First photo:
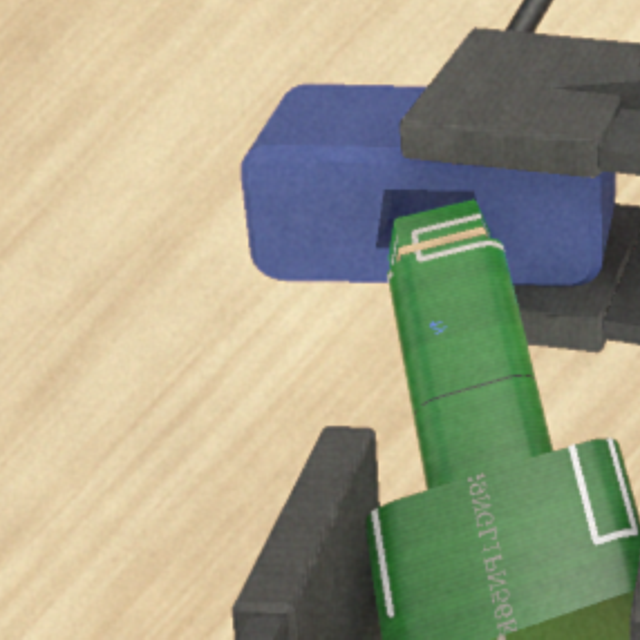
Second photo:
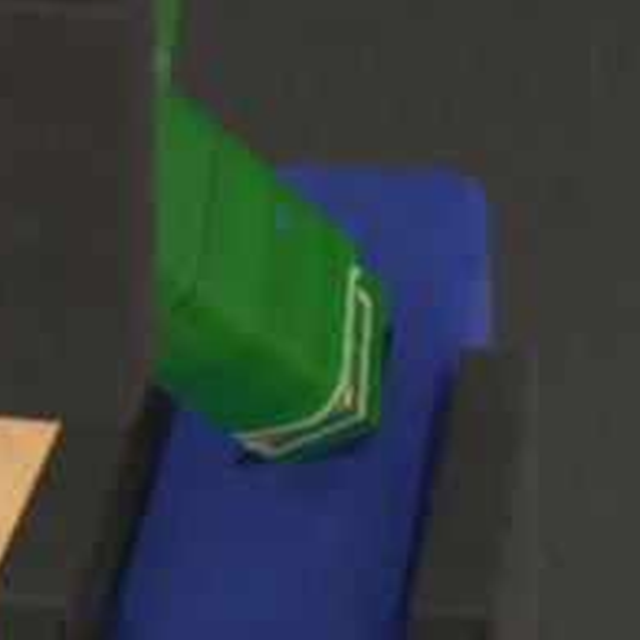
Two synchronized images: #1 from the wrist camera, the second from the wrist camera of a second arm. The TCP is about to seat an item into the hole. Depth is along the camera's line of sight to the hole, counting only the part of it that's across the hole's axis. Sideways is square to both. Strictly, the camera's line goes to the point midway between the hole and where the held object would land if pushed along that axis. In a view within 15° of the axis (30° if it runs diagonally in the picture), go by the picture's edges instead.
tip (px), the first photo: [437, 224]
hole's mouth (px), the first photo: [431, 219]
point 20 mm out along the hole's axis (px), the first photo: [387, 327]
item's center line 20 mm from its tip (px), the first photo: [469, 375]
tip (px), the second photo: [337, 368]
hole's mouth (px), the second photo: [318, 386]
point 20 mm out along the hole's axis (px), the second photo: [299, 157]
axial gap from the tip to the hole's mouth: 3.4 mm
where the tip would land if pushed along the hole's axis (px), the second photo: [340, 406]
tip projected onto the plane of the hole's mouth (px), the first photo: [443, 208]
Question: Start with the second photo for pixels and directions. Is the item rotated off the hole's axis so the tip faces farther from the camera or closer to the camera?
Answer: farther
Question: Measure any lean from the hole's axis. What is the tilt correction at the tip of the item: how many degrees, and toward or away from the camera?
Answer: 17° toward the camera
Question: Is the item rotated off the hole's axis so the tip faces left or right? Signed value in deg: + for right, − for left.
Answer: +27
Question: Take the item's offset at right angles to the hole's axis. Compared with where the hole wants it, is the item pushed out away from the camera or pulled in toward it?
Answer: Pulled in
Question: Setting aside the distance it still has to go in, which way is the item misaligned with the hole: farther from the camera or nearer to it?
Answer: Nearer
